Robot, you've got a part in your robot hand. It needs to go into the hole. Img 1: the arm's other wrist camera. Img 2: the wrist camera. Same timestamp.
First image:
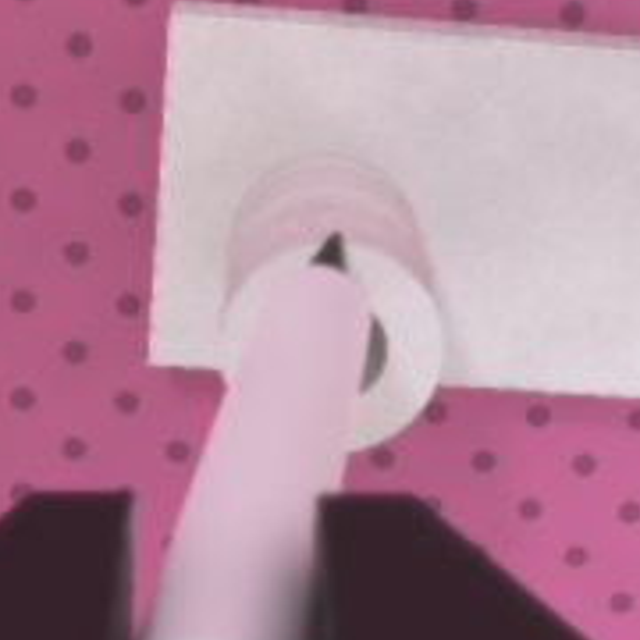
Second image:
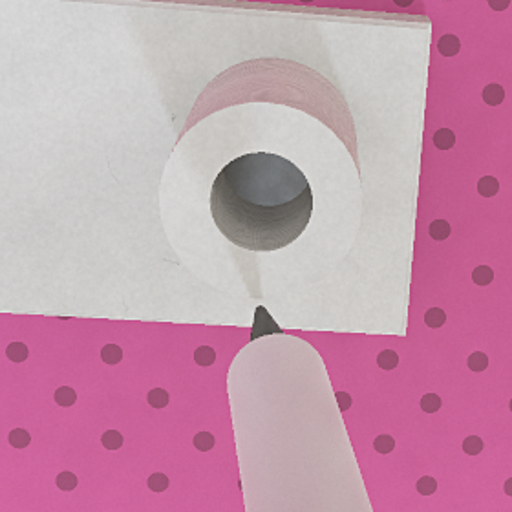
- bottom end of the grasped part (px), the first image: [336, 237]
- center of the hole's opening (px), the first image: [331, 350]
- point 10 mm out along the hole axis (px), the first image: [333, 388]
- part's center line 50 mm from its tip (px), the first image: [279, 443]
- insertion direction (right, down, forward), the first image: [-0.04, -0.26, 0.96]
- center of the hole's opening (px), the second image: [261, 202]
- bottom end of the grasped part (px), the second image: [260, 311]
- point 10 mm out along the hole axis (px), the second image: [257, 223]
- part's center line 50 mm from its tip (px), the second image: [302, 487]
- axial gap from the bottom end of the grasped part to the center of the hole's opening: 1 mm
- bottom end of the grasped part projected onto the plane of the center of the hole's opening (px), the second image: [261, 307]
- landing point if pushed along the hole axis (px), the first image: [335, 233]

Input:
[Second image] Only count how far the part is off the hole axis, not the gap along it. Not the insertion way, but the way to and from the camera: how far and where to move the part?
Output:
13 mm closer to the camera

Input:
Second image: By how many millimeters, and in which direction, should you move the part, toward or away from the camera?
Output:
13 mm toward the camera

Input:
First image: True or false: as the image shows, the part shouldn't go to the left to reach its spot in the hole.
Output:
False

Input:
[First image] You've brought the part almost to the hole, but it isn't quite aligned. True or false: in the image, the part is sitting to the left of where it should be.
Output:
False
